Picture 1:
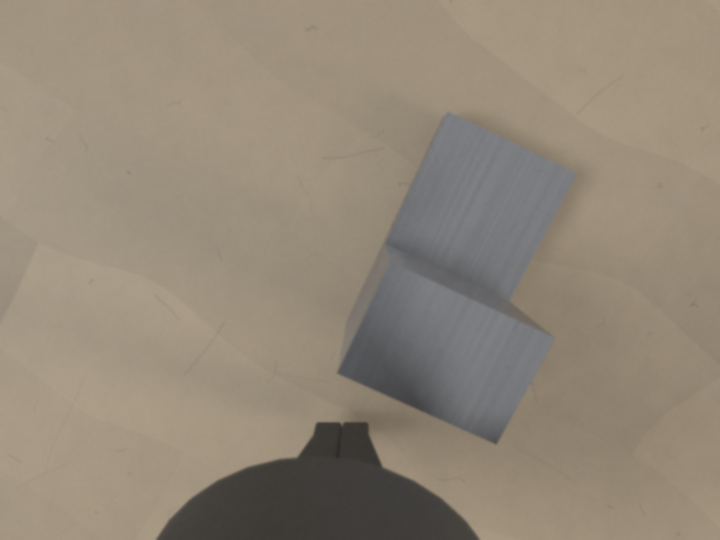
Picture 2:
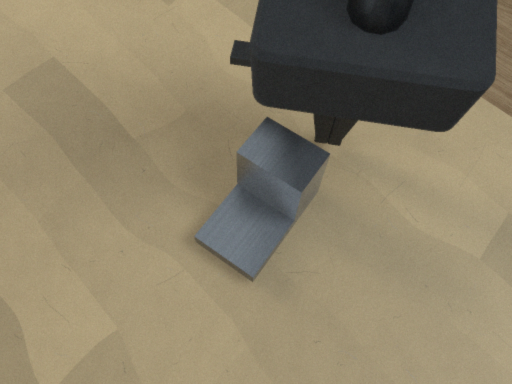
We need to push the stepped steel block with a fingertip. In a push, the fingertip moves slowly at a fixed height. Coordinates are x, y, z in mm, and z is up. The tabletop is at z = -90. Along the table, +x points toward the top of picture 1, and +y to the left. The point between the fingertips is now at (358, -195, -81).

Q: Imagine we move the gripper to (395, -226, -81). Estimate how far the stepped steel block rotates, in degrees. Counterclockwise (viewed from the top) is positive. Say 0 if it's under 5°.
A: 26

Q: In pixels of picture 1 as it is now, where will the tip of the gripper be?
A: (439, 324)

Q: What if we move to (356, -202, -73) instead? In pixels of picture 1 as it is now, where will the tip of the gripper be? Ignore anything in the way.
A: (363, 454)
